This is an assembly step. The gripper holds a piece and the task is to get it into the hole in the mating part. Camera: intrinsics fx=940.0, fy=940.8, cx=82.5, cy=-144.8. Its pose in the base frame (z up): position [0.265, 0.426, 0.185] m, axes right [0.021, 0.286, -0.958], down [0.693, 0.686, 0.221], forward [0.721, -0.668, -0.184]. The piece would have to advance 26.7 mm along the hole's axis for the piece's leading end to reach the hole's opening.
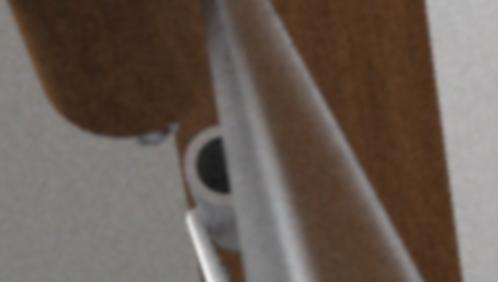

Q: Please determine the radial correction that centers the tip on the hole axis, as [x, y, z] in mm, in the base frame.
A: [-2.1, 0.9, -9.4]

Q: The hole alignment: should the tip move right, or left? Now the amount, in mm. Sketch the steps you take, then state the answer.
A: Tip at (149, 118), hole at (225, 164)
Gap along the axis ≈ 26.7 mm
Pushed straight in, it lands at (174, 179)
Its miss has a component of 52.3 px left
Scale that way ≈ 5.41 px/mm
Offset = 52.3 / 5.41 = 9.7 mm
Answer: 9.7 mm right

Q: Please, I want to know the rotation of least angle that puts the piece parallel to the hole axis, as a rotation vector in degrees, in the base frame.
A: [0, 2, 1]

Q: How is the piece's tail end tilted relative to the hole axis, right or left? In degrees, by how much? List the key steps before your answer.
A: Tip at (149, 118)
30 mm back along its center line: (119, 27)
If it were straight, that would be at (111, 28)
The difference has a component of 7.3 px right
At about 7.14 px/mm, that's 7.3 / 7.14 = 1.0 mm
Its tail end leans asin(1.0 / 30) = 2° that way, so its tip points left
Answer: 2° right

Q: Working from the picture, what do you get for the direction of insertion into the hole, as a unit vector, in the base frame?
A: [0.98, 0.00, -0.22]

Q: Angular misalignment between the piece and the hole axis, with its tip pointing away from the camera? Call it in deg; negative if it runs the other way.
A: 1
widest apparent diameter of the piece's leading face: 58 px
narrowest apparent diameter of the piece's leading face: 55 px
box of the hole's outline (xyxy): [195, 135, 255, 194]
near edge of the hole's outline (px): (235, 192)
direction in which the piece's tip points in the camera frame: [0.19, 0.63, 0.75]
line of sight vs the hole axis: 22°
